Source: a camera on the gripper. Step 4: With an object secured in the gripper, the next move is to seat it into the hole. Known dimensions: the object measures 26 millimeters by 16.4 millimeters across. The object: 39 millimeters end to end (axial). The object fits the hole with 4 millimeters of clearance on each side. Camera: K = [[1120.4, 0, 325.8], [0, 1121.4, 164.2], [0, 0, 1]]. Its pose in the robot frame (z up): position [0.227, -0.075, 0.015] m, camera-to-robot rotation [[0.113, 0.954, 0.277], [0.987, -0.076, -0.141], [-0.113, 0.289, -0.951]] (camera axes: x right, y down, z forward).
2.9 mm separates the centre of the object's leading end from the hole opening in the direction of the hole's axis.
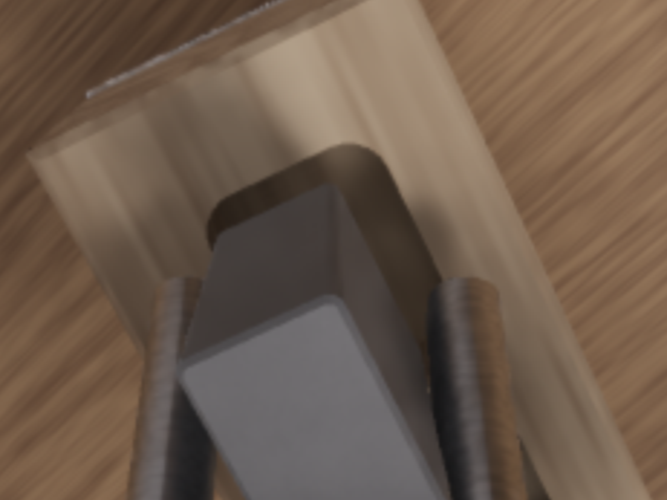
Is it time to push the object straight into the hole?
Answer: Yes. It's lined up and straight, so slide it straight in.
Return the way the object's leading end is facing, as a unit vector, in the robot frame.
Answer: [0.04, -0.12, -0.99]
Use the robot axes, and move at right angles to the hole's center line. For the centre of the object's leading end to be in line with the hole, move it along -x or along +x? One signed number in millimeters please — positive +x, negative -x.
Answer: 0
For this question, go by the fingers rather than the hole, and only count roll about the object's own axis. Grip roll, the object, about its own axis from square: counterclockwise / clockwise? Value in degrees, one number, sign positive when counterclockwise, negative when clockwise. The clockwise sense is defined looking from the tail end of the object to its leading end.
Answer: 26
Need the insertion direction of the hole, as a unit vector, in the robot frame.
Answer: [0.04, -0.12, -0.99]
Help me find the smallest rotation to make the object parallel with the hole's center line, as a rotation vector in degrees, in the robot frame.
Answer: [0, 0, 0]
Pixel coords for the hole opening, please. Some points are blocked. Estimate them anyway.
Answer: (339, 289)
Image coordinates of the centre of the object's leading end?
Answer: (320, 298)
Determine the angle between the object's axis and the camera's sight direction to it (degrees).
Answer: 21
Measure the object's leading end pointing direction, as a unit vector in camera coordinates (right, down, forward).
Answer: [0.00, -0.24, 0.97]
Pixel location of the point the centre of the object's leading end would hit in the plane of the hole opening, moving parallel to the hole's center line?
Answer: (320, 290)
